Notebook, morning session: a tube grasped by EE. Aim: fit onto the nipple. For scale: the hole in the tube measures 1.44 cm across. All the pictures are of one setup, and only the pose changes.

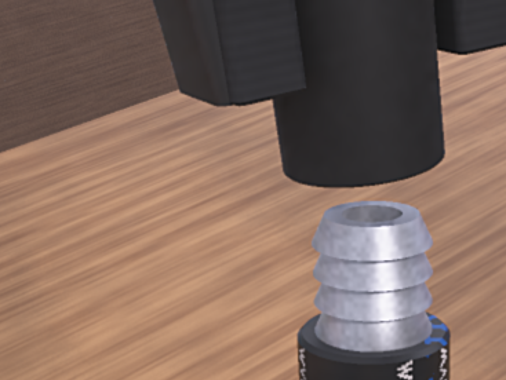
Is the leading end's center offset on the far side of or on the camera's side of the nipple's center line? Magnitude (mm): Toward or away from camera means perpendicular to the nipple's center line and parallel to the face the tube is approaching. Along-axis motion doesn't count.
2.9 mm to the far side
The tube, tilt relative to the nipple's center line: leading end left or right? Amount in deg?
5 deg right
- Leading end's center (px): (364, 163)
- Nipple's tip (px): (371, 213)
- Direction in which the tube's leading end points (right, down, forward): [0.09, 0.87, 0.48]
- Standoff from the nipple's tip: 5.1 mm

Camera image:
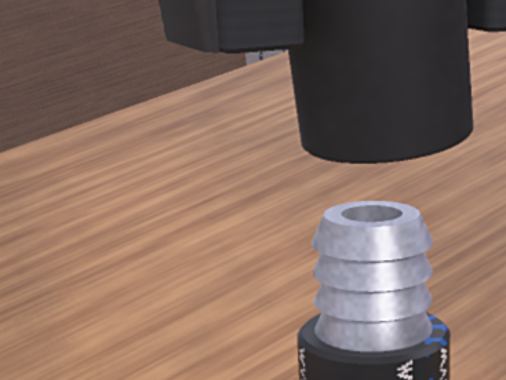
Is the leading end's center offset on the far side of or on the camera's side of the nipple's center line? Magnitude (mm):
3.2 mm to the camera's side
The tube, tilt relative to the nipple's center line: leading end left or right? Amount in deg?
5 deg right
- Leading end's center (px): (387, 136)
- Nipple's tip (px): (371, 213)
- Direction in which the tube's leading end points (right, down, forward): [0.09, 0.86, 0.51]
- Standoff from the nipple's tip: 9.4 mm

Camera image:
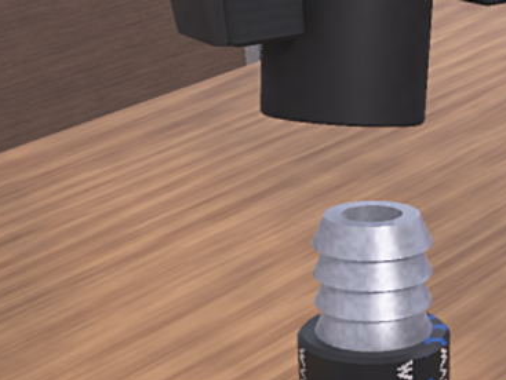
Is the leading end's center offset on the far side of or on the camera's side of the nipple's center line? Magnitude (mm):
4.1 mm to the far side
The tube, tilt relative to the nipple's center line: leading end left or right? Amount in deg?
4 deg left
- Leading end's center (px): (342, 118)
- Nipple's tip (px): (371, 213)
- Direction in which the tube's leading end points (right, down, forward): [-0.07, 0.94, 0.34]
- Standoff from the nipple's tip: 9.9 mm

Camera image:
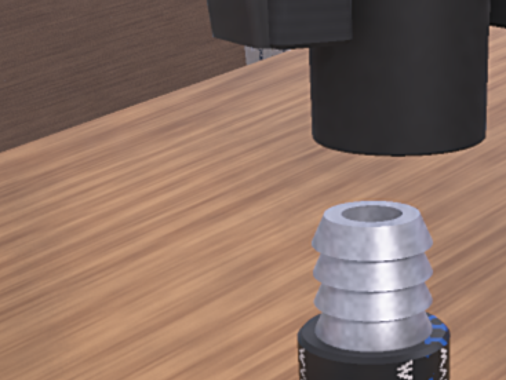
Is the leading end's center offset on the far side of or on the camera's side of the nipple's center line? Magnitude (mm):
4.1 mm to the camera's side
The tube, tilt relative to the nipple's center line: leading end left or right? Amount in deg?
0 deg
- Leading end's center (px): (399, 137)
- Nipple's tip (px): (371, 213)
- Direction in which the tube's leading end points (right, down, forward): [0.00, 0.90, 0.44]
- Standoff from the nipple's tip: 9.4 mm

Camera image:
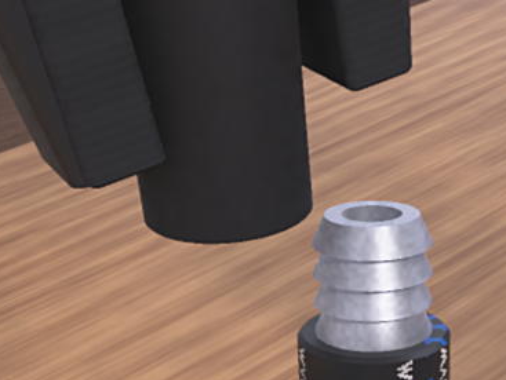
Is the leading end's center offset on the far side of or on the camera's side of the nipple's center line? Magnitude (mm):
1.7 mm to the camera's side
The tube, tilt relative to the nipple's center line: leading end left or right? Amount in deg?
2 deg right
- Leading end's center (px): (229, 212)
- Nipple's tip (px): (371, 213)
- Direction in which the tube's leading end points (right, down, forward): [0.03, 0.85, 0.53]
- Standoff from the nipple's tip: 1.1 mm

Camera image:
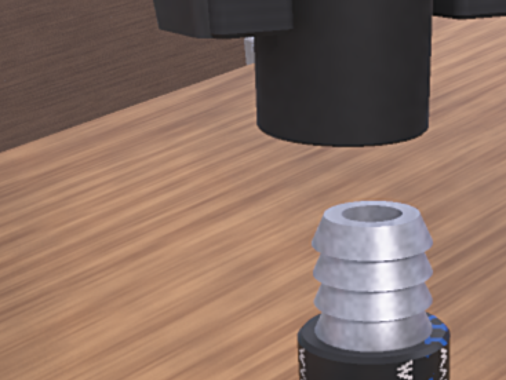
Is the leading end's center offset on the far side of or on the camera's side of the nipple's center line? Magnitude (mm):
1.4 mm to the camera's side
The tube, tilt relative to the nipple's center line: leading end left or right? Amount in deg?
1 deg left
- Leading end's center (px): (343, 127)
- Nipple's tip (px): (371, 213)
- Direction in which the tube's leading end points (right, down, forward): [-0.03, 0.89, 0.46]
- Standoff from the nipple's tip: 10.0 mm

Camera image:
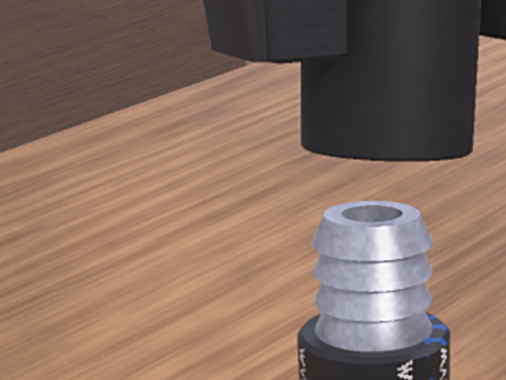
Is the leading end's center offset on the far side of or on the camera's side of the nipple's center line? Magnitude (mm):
3.2 mm to the camera's side
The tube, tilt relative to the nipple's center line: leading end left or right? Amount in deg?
2 deg left
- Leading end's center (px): (387, 149)
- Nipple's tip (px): (371, 213)
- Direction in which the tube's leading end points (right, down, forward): [-0.04, 0.93, 0.36]
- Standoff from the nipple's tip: 8.0 mm
